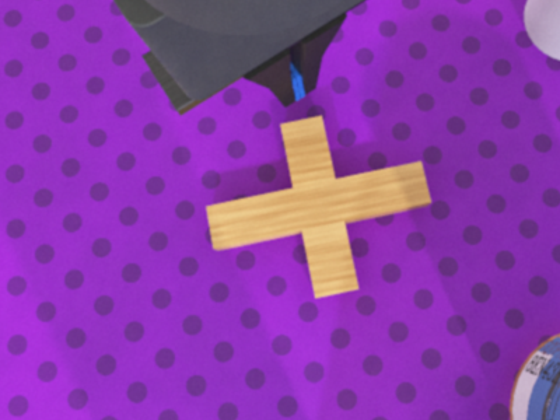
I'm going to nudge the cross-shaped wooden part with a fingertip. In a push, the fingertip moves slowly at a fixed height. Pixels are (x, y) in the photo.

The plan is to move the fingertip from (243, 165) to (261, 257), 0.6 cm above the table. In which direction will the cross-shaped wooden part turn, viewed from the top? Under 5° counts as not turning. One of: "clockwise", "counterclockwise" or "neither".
counterclockwise
